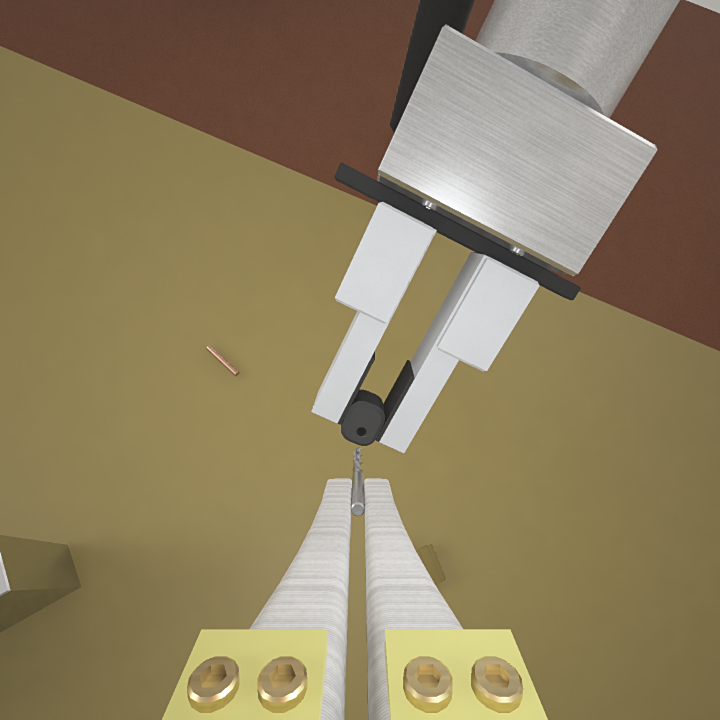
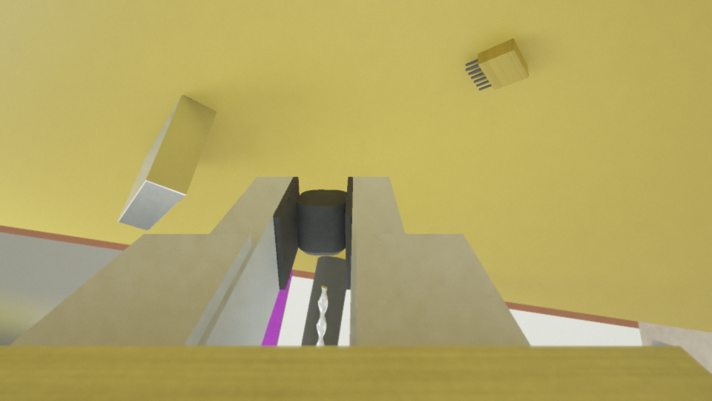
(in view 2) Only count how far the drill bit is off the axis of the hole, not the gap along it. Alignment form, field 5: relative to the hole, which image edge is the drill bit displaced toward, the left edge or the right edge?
Left edge

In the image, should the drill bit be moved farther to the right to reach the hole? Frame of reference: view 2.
Yes

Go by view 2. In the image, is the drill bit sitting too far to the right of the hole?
No

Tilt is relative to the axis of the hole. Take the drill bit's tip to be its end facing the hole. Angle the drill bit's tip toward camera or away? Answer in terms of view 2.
toward

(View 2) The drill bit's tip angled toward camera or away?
away

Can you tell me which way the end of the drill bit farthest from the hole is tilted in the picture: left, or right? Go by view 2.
Left

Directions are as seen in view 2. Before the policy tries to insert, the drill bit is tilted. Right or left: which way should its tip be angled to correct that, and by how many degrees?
Left, 5 degrees

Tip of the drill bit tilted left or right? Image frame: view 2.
Right
